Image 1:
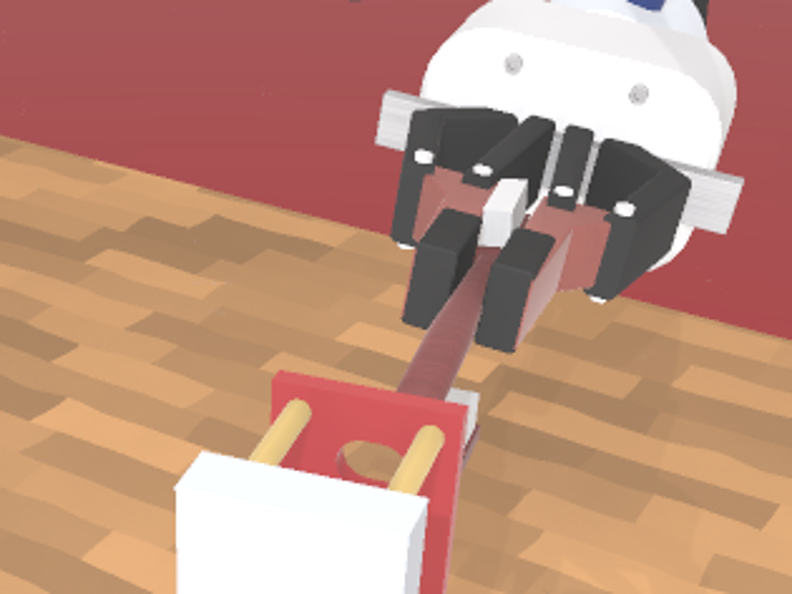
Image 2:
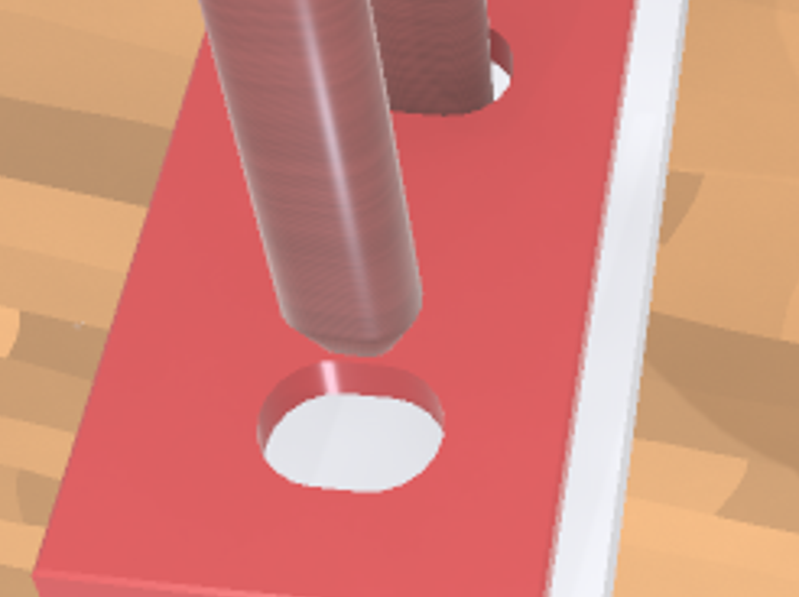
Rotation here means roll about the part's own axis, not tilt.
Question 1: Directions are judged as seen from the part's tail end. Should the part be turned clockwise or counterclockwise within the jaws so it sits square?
Counterclockwise
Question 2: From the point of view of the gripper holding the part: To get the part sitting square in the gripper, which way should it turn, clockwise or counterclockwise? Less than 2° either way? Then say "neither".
Counterclockwise
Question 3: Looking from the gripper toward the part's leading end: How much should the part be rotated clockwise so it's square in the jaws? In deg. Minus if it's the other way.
-9
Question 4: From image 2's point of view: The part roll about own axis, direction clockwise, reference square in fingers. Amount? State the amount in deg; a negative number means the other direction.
+9
